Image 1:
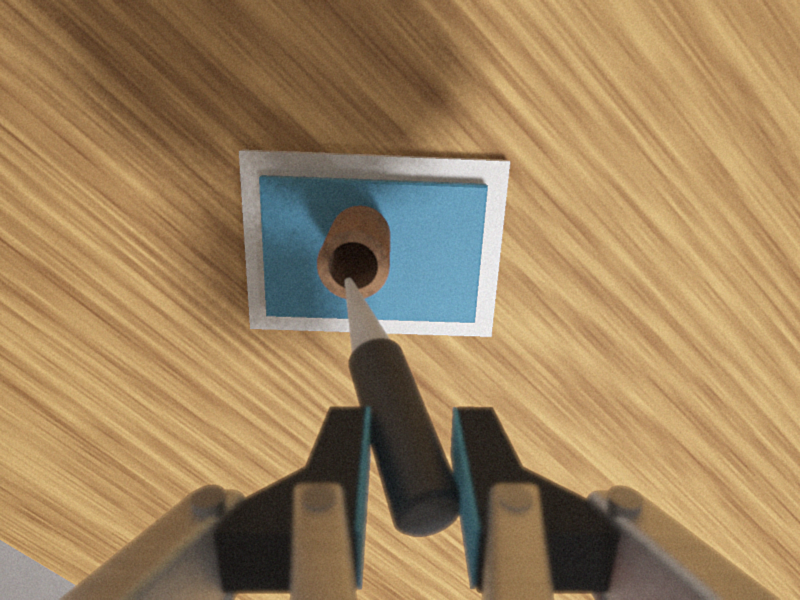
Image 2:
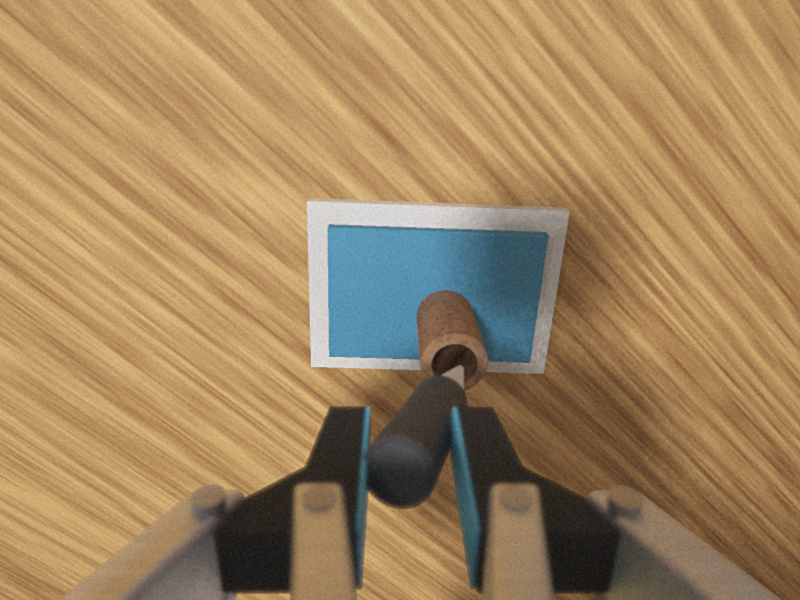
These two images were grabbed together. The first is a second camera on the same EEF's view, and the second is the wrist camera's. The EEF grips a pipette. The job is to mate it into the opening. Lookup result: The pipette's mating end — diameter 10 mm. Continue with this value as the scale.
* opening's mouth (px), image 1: (353, 266)
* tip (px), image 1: (348, 281)
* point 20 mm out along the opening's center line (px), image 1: (347, 290)
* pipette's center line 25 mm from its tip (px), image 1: (369, 341)
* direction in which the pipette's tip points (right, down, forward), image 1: [-0.26, -0.57, 0.78]
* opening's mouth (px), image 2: (454, 364)
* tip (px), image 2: (460, 368)
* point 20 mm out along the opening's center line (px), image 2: (462, 402)
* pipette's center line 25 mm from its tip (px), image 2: (445, 393)
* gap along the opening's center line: 6.5 mm
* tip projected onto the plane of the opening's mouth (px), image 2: (457, 357)
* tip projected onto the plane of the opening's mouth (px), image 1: (350, 273)
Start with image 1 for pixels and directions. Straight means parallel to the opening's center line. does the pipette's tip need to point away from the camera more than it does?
yes
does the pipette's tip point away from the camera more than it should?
no
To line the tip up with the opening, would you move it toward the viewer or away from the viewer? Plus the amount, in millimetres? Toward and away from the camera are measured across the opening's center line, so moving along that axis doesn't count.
2.3 mm toward
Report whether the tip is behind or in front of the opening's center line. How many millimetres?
2.3 mm behind
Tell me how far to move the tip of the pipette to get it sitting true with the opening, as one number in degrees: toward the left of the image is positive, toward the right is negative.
-18.1°
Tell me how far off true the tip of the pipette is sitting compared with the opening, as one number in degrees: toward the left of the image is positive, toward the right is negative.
18.1°
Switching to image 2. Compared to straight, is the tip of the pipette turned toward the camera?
No
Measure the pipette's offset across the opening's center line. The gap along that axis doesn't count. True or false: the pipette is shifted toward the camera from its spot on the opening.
True
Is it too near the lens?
Yes
